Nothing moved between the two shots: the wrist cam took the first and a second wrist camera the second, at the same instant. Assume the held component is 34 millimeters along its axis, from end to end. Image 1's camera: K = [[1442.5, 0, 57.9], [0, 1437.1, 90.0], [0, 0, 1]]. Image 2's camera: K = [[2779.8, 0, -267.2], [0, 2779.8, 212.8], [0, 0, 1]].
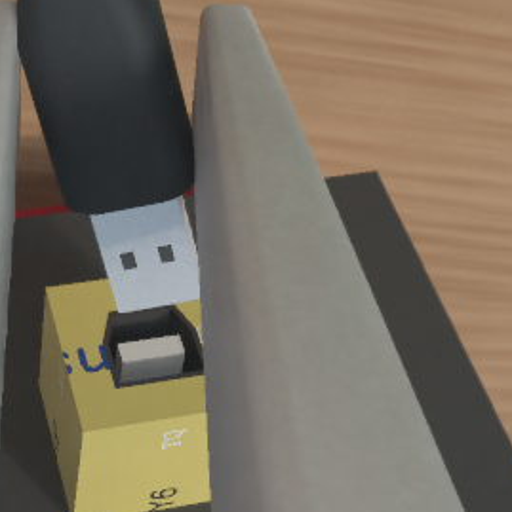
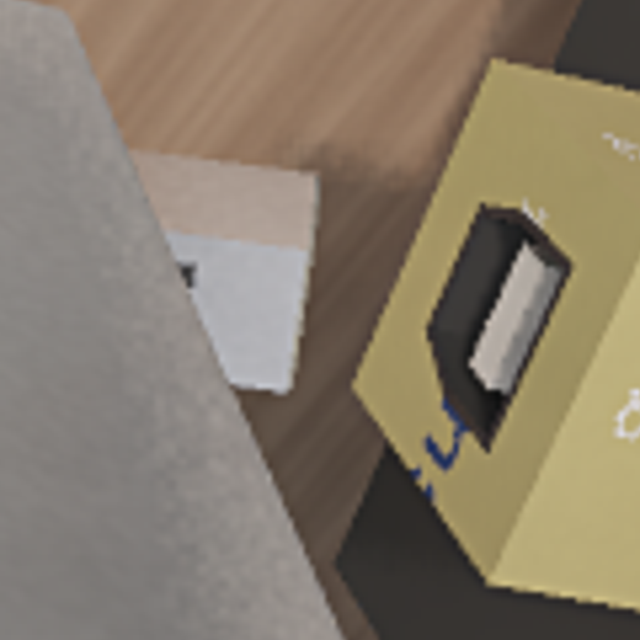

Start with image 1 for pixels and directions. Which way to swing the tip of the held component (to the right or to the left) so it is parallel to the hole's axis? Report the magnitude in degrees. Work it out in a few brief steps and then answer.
Tip at (161, 285)
30 mm back along its center line: (83, 3)
If it were straight, that would be at (198, 57)
The difference has a component of 125.9 px to the left
At about 12.0 px/mm, that's 125.9 / 12.0 = 10.5 mm
Its rear end leans asin(10.5 / 30) = 20° that way, so its tip points to the right
So: left, 20°
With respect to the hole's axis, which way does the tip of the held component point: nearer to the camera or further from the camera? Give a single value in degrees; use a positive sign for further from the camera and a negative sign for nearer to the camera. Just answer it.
-16
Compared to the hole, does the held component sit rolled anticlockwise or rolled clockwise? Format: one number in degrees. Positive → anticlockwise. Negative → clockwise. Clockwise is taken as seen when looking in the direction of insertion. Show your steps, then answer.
Across its tip, its midline runs from (120, 292) to (202, 278)
Matched to the hole, that would run from (121, 298) to (201, 272)
So it's rolled about 14° clockwise
So: -14
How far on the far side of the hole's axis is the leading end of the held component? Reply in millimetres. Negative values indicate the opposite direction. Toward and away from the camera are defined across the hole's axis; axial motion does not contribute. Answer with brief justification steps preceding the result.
Image 1: tip at (161, 285), hole at (152, 343)
Image 2: tip at (308, 272), hole at (490, 312)
Let g be the gap along the axis, d the offset away from image 1's camera, and s the offset to the right in image 1
s ≈ 0.0 mm
In image 1 it looks 5.5 mm out along the axis: 0.59 g + 0.81 d = 5.5
In image 2 it looks 8.0 mm out along the axis: 0.87 g + 0.35 d - 0.36 s = 8.0
Solving: g = 9.1 mm, d = 0.1 mm
So: 0.1
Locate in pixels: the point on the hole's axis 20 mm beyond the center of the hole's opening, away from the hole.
(173, 213)
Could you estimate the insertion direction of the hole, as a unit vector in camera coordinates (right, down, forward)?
[-0.05, 0.71, 0.70]
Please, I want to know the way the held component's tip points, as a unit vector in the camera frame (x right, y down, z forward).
[0.25, 0.87, 0.42]
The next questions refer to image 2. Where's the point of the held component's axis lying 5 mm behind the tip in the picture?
(195, 257)
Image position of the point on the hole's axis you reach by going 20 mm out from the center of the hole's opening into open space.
(86, 231)
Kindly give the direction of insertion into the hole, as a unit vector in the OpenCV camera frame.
[0.95, 0.19, 0.25]
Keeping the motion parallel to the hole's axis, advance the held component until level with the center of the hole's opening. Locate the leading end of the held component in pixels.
(489, 309)
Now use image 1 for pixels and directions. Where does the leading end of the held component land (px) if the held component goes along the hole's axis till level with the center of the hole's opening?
(152, 342)
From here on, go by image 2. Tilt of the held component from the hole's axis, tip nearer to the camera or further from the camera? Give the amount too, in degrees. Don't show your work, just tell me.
nearer, 26°
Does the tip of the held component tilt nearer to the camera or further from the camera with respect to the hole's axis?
nearer
